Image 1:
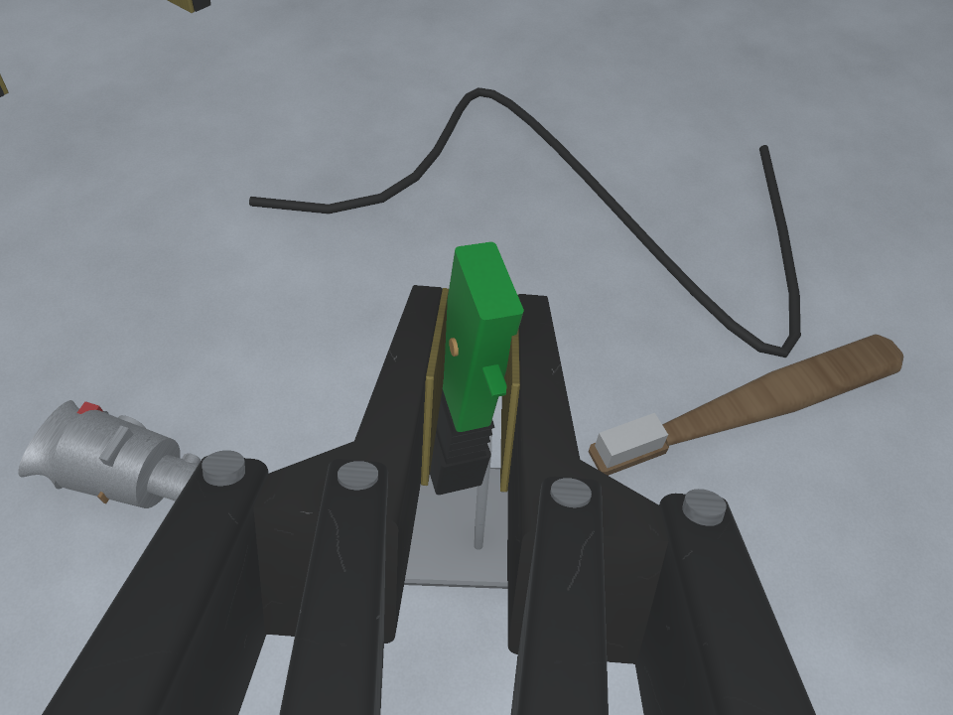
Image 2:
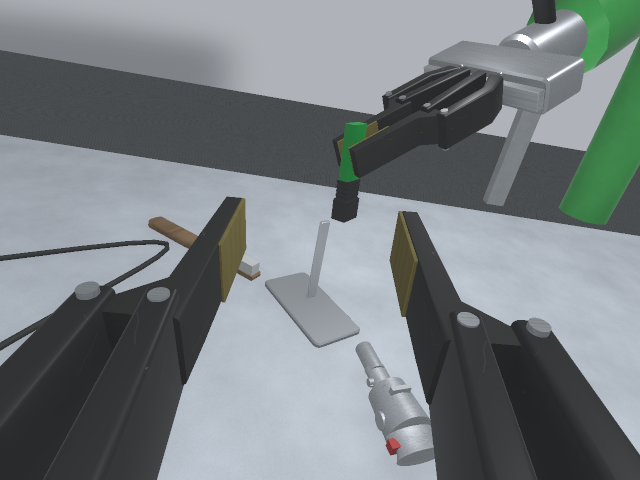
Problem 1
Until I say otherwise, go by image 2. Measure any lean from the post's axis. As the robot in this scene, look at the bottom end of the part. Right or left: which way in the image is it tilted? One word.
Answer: right
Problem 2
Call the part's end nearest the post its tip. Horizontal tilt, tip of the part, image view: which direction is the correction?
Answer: Left
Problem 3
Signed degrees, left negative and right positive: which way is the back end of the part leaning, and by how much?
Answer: -4.1°
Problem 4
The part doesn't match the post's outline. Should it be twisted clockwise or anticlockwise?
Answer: clockwise
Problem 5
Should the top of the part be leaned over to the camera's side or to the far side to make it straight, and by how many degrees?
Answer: To the camera's side, 4.2 degrees.
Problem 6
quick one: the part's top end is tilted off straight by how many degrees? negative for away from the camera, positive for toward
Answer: -4.2°
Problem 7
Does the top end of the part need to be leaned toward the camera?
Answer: Yes
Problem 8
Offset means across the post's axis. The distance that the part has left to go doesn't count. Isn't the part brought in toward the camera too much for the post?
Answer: Yes
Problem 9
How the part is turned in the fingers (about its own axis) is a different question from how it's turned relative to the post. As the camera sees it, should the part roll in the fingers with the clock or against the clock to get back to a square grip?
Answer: with the clock
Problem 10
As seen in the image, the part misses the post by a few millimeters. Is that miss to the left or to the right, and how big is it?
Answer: To the right, 12 mm
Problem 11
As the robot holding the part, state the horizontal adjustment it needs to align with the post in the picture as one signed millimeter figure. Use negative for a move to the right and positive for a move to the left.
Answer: +12 mm
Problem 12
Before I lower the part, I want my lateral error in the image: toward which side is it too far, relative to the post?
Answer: The right.
